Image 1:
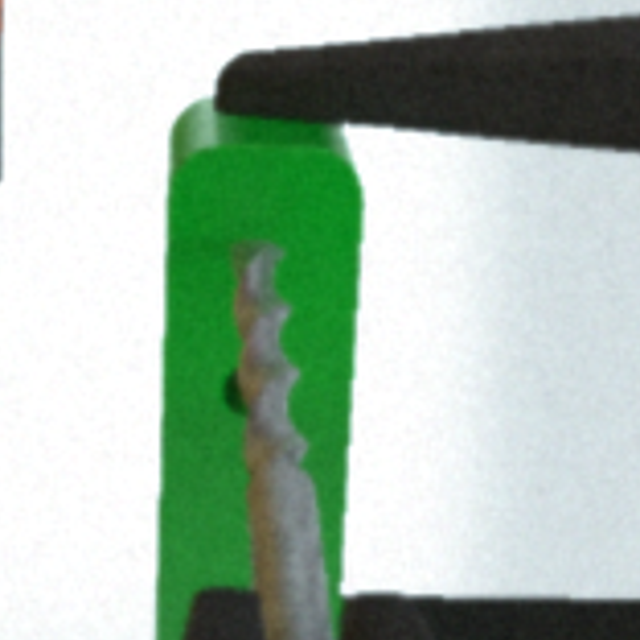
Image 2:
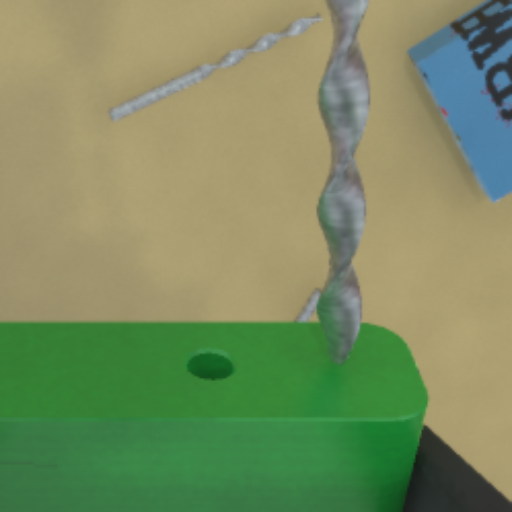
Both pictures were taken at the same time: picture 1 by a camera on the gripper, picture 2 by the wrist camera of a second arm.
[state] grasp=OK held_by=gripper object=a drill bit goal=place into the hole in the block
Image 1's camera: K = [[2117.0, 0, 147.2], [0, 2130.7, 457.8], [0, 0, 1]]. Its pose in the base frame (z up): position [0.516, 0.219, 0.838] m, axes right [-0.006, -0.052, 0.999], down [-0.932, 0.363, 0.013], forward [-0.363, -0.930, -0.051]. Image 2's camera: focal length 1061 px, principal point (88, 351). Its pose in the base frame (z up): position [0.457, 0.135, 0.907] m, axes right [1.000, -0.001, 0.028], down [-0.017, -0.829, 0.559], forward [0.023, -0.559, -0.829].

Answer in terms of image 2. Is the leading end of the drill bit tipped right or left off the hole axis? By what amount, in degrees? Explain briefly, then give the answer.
Leading end at (338, 351)
20 mm back along its center line: (343, 118)
If it were straight, that would be at (378, 115)
The difference has a component of 35.4 px left
At about 15.03 px/mm, that's 35.4 / 15.03 = 2.4 mm
Its rear end leans asin(2.4 / 20) = 7° that way, so its leading end points right
Answer: Right, 7°
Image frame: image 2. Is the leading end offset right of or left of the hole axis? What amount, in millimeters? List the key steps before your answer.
Leading end at (338, 351), hole at (210, 363)
Gap along the axis ≈ 1.2 mm
Pushed straight in, it lands at (336, 363)
Its miss has a component of 124.3 px right
Scale that way ≈ 12.69 px/mm
Offset = 124.3 / 12.69 = 9.8 mm
Answer: Right, 9.8 mm
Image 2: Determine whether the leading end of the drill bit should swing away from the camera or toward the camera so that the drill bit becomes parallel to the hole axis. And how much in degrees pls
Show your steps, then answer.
If it were straight, the drill bit would be seen about 55° from end-on
It's seen about 53° from end-on
Its rear end leans 55 - 53 = 2° toward the camera, so its leading end points away from the camera
Answer: Toward, 2°
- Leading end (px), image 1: (257, 251)
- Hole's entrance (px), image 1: (250, 393)
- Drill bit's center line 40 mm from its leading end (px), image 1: (289, 581)
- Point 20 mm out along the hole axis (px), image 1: (261, 510)
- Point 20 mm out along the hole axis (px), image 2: (230, 131)
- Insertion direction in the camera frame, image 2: [0.00, 0.81, 0.59]
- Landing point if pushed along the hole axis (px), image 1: (256, 246)
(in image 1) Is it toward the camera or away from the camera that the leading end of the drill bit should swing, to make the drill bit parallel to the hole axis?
Away
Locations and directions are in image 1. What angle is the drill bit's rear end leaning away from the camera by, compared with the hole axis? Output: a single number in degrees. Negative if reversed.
7
